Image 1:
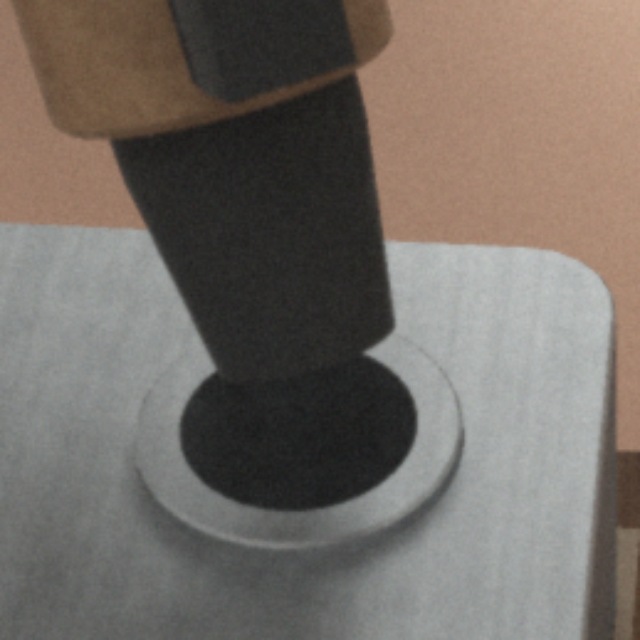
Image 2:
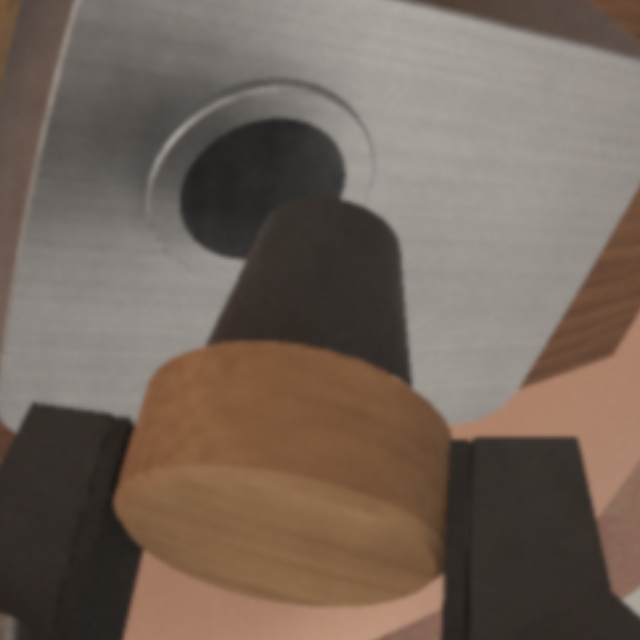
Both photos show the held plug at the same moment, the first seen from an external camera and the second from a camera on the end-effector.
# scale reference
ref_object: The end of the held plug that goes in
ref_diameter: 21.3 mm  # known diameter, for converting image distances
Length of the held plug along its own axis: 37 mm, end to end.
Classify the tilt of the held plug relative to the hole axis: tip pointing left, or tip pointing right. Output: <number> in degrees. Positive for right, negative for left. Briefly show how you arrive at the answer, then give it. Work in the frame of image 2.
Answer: Tip at [331, 247]
30 mm back along its center line: [288, 482]
If it were straight, that would be at [450, 448]
The difference has a component of 157.2 px left
At about 10.73 px/mm, that's 157.2 / 10.73 = 14.7 mm
Its back end leans asin(14.7 / 30) = 29° that way, so its tip points right
Answer: 29

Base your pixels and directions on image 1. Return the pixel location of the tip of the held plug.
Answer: [307, 347]

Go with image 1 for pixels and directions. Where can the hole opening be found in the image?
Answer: [298, 425]

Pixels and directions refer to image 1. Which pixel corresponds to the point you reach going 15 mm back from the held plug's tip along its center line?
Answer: [257, 183]

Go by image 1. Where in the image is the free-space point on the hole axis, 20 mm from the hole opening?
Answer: [279, 260]

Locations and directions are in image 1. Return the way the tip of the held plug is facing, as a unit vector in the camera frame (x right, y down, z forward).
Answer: [0.23, 0.89, 0.38]

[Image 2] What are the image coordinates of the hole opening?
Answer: [264, 192]

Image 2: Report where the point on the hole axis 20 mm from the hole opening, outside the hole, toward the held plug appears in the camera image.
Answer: [319, 302]

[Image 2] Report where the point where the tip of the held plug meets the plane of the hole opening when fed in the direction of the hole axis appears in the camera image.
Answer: [294, 180]

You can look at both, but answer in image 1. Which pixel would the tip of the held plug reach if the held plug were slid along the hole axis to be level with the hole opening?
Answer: [318, 452]
